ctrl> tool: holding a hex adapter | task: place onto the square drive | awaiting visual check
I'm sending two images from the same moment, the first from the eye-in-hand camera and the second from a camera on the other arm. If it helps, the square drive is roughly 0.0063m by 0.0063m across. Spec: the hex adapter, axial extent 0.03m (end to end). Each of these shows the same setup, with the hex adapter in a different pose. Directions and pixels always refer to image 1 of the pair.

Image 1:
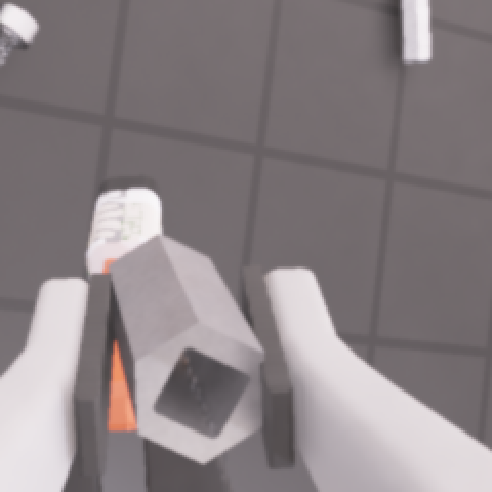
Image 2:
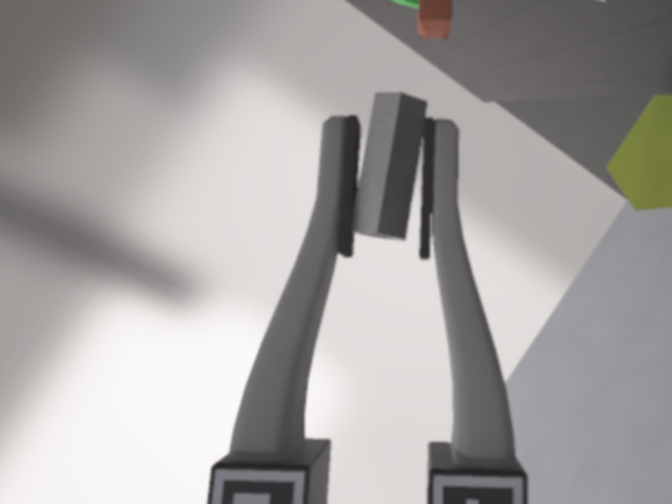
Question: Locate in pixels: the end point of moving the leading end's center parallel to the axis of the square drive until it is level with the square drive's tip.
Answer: (159, 267)

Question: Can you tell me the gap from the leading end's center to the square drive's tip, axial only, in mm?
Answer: 7.8 mm

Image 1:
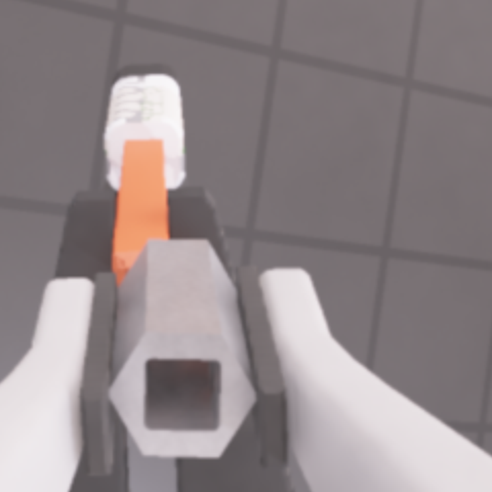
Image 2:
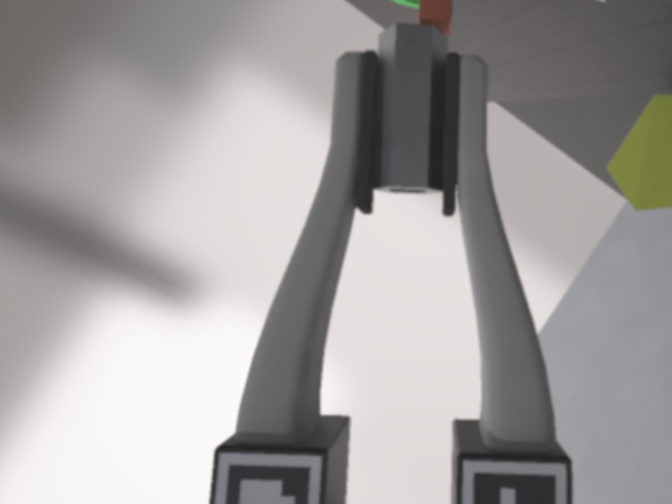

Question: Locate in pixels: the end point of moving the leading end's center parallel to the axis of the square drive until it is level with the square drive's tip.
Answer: (176, 286)

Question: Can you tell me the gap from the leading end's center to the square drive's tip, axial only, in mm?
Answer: 0.5 mm

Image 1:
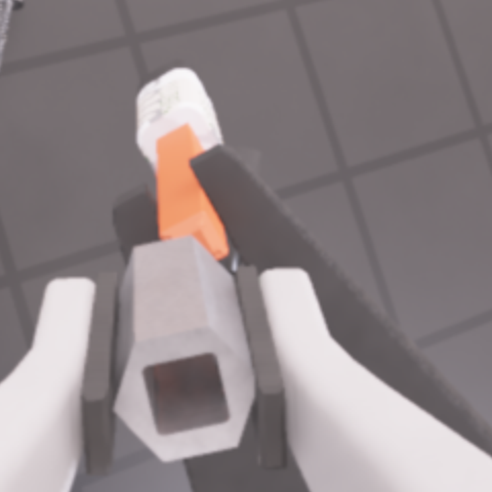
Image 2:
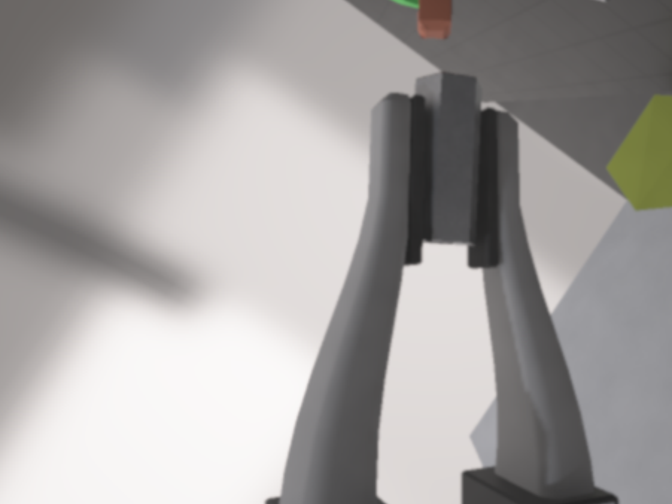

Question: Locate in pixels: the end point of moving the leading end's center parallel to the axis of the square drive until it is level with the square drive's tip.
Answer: (171, 260)

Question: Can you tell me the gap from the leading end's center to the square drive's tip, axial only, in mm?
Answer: 9.7 mm

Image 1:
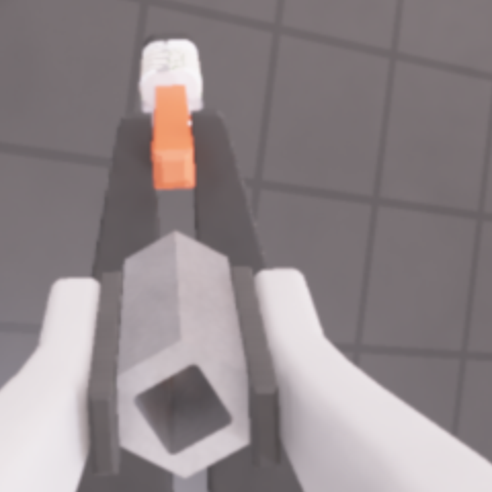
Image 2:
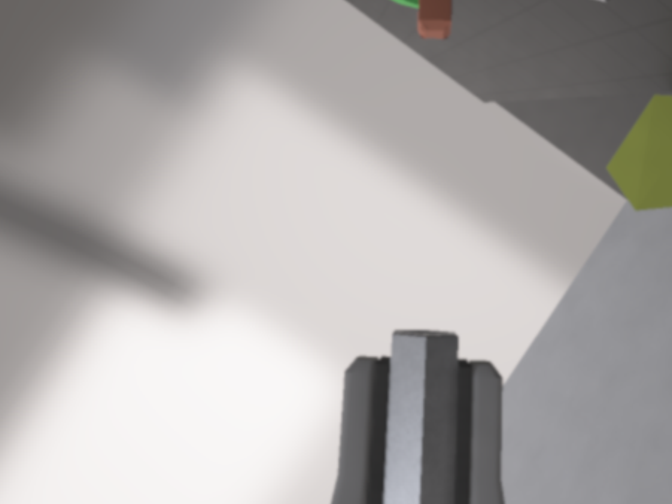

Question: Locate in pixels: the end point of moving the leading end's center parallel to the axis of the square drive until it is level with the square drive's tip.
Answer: (172, 157)

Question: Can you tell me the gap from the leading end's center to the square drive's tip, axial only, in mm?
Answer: 55.3 mm

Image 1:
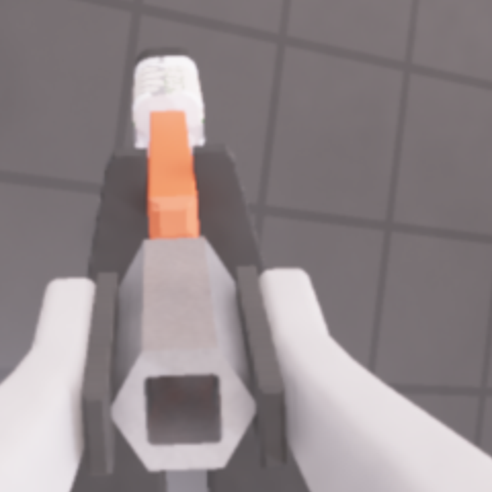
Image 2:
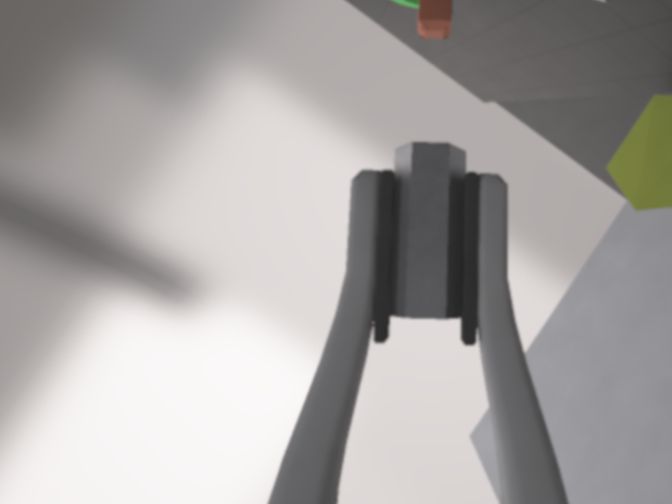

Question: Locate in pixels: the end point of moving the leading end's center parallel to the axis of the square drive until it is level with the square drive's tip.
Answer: (173, 222)

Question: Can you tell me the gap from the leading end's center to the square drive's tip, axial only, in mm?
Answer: 22.7 mm
